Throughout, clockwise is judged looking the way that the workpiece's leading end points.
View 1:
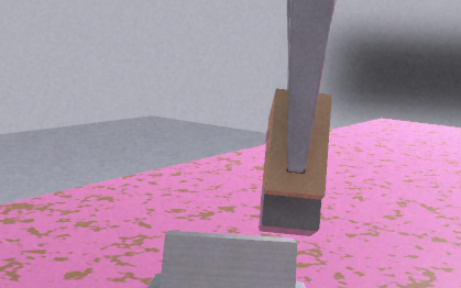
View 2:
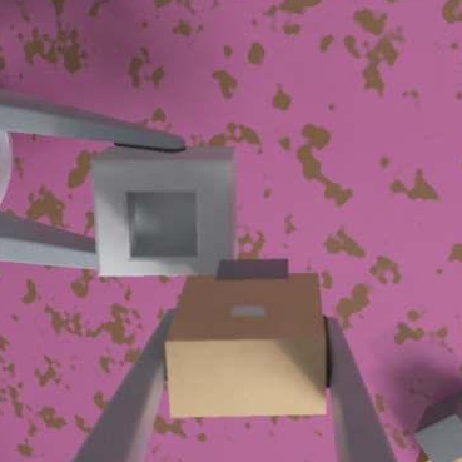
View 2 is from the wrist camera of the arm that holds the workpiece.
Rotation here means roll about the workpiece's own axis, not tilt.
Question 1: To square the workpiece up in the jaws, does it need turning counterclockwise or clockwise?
Clockwise
